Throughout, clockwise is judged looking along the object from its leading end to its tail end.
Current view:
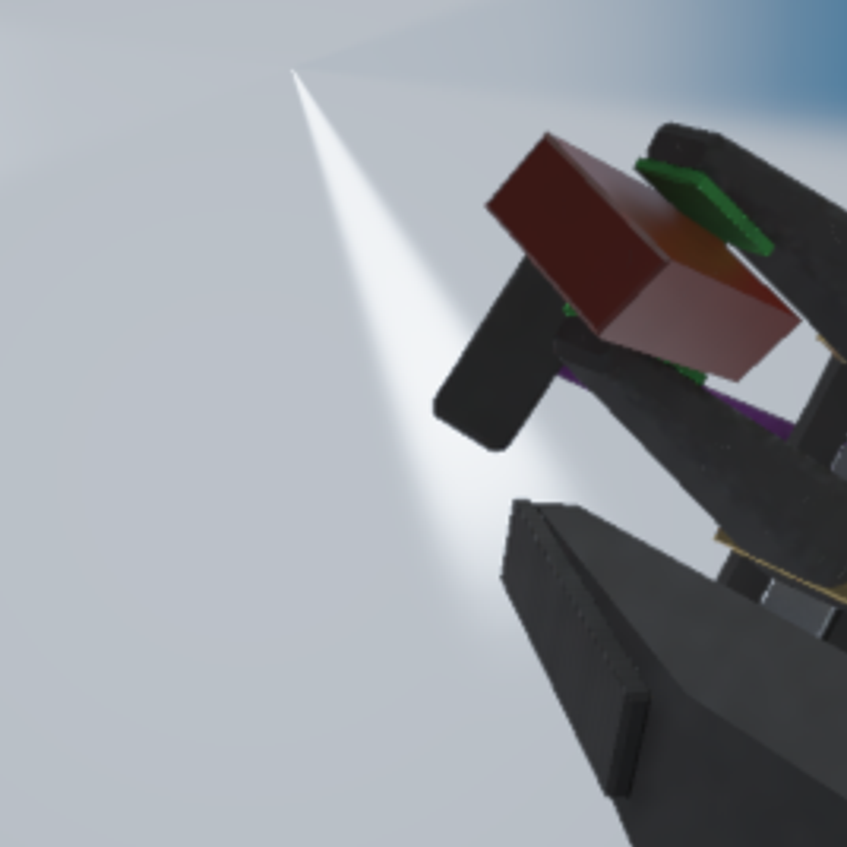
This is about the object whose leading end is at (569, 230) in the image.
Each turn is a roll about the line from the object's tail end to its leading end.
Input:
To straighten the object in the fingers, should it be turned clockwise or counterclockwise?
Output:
Counterclockwise
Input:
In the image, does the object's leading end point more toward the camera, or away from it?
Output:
Toward
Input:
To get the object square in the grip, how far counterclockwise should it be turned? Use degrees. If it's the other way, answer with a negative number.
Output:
24.6
